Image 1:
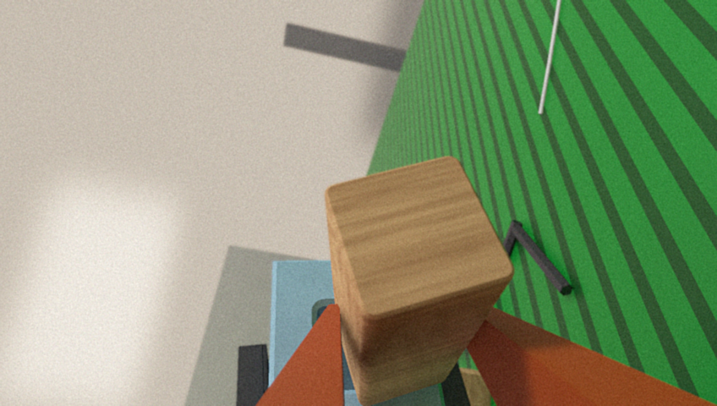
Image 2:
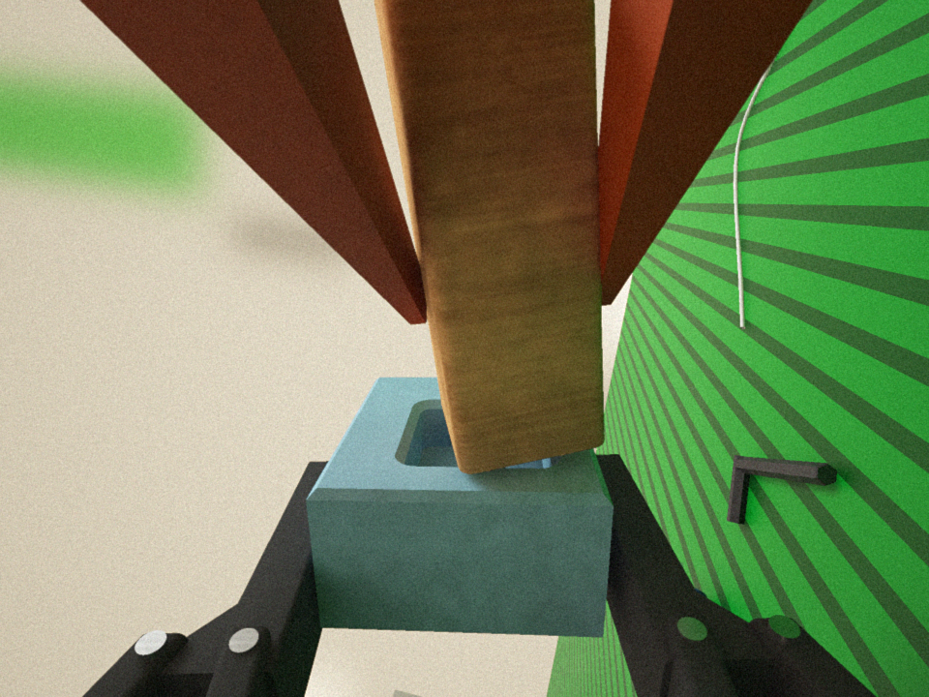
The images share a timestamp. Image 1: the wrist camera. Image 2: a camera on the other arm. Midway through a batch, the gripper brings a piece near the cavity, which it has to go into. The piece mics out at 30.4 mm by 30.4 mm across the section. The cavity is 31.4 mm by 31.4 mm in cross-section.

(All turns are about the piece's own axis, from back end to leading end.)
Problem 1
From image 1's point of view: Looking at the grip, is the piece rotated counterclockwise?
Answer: yes
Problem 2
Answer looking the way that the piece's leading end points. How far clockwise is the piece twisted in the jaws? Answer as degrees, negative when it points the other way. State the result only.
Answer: -13
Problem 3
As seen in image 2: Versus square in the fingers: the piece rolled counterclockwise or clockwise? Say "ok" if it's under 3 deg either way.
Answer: counterclockwise
